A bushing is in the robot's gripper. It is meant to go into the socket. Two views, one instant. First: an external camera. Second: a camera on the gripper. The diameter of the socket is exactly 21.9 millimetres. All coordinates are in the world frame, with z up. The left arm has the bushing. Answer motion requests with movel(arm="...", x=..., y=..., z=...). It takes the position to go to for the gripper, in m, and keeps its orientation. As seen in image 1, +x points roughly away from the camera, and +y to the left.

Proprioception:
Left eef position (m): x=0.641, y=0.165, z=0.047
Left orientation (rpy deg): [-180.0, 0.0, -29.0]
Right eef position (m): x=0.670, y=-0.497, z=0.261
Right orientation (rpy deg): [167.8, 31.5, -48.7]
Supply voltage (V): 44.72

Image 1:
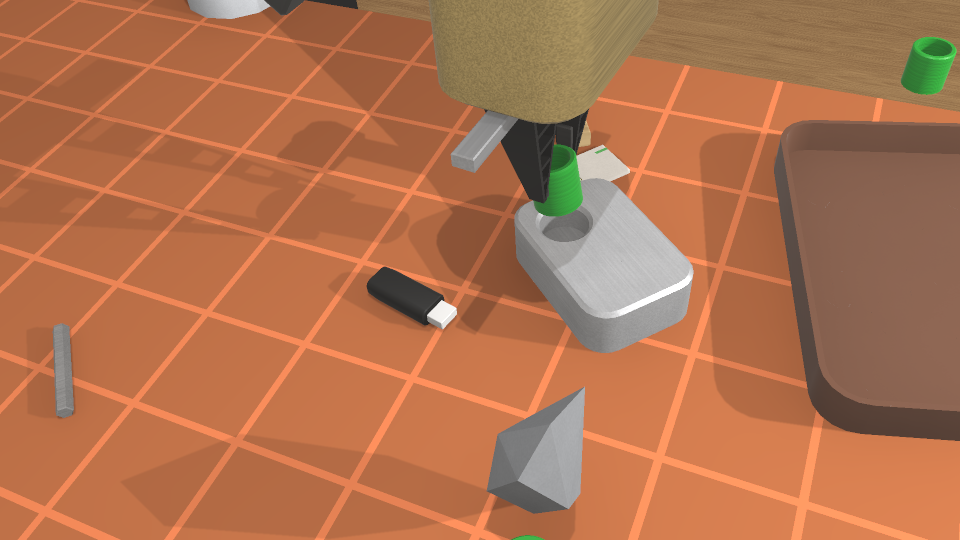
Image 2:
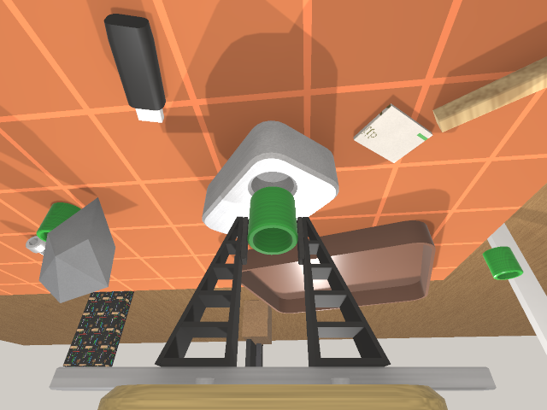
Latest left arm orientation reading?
[-180.0, 0.0, -29.0]

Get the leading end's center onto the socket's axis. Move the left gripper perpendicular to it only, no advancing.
movel(arm="left", x=0.640, y=0.163, z=0.047)
